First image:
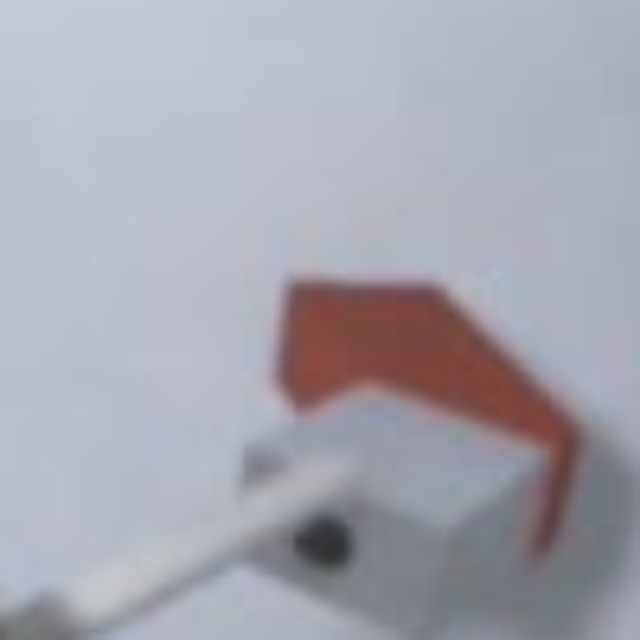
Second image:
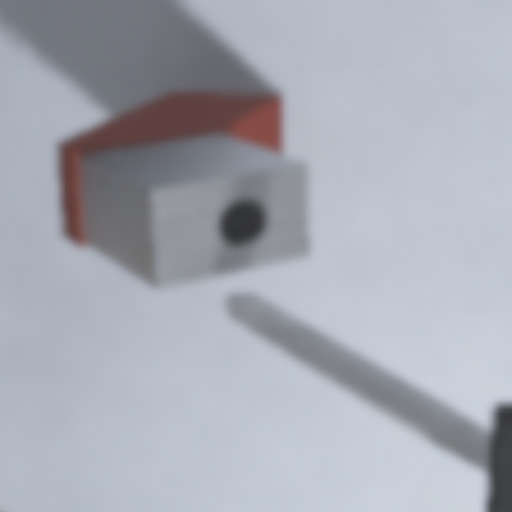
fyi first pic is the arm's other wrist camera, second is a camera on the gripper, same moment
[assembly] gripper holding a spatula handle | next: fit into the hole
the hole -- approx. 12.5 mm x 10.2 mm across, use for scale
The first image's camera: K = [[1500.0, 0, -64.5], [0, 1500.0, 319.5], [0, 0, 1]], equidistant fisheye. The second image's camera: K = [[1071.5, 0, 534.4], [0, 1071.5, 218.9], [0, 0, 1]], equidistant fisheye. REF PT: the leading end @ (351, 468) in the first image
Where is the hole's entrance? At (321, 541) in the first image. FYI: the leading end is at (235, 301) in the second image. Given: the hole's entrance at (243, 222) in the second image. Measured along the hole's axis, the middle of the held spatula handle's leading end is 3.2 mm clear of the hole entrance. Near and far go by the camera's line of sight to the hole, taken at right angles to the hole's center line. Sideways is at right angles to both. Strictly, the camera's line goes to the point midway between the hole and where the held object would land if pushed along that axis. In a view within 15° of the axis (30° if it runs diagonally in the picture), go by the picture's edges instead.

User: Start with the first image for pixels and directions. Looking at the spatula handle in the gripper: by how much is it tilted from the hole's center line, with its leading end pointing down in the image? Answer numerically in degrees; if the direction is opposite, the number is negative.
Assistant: 1
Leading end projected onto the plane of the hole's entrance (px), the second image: (227, 297)
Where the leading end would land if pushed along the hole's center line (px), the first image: (361, 462)
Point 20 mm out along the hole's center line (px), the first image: (252, 584)
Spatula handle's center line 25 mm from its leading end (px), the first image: (262, 516)
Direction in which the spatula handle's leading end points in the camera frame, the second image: [-0.71, -0.25, 0.65]
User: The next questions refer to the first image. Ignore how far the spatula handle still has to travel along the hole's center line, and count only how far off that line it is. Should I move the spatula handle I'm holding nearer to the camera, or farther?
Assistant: I should move it farther.
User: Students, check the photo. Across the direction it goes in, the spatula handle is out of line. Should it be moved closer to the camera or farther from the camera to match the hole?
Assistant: Farther
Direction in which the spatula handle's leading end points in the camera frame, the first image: [0.71, -0.19, 0.68]
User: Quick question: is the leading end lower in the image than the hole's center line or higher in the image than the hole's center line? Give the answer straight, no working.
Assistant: Higher
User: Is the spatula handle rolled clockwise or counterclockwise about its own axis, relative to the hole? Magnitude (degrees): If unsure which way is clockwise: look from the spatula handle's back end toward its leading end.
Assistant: Hard to tell from this view: probably between 34° clockwise and 5° clockwise. A closer look or another angle would help.
